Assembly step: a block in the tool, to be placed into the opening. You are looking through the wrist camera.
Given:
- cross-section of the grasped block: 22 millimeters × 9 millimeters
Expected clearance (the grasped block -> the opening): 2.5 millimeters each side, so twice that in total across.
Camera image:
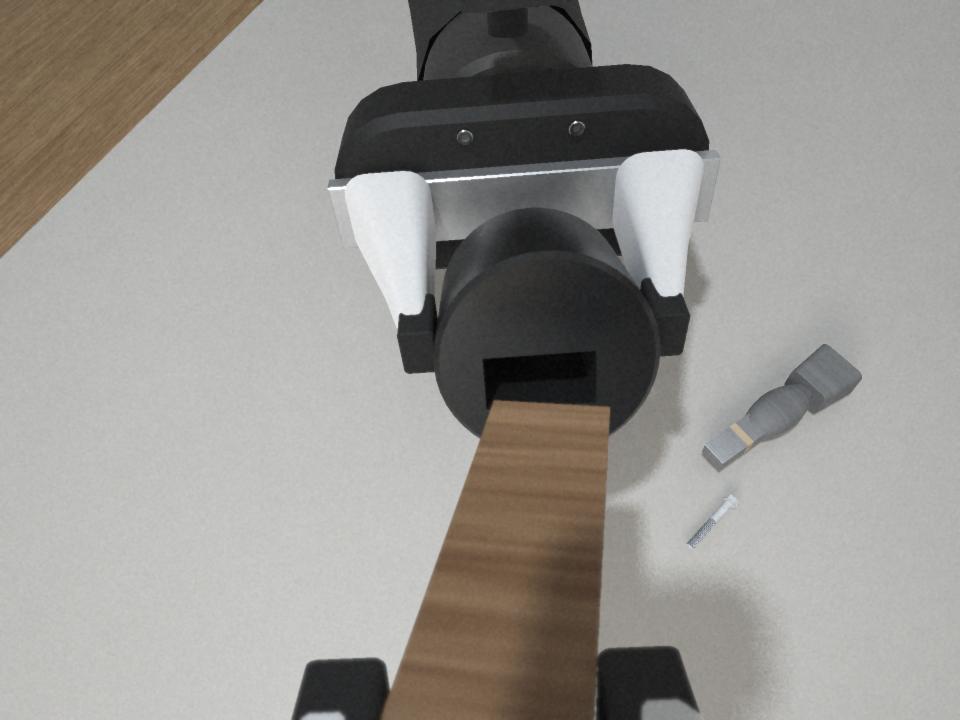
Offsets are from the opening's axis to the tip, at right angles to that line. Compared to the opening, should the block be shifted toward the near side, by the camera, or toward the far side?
Toward the far side, 7.5 mm.
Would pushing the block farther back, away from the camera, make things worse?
No
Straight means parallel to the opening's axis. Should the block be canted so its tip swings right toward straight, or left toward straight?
Left
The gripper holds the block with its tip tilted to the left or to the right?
The tip is tilted to the right.
